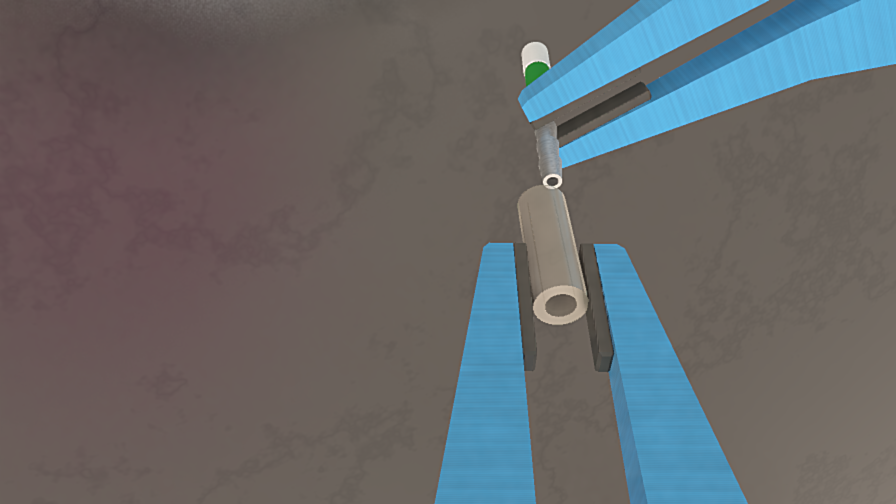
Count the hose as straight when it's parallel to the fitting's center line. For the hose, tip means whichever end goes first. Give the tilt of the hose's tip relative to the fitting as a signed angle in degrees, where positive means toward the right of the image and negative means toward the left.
-2°

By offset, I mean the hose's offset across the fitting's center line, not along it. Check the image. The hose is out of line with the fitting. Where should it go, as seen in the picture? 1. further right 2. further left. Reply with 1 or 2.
1

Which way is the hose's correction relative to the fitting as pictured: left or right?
Right

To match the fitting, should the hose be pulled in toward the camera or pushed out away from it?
Pushed out

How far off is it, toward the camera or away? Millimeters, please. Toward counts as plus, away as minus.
+3.1 mm

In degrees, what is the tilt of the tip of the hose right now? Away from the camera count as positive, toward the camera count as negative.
+2°
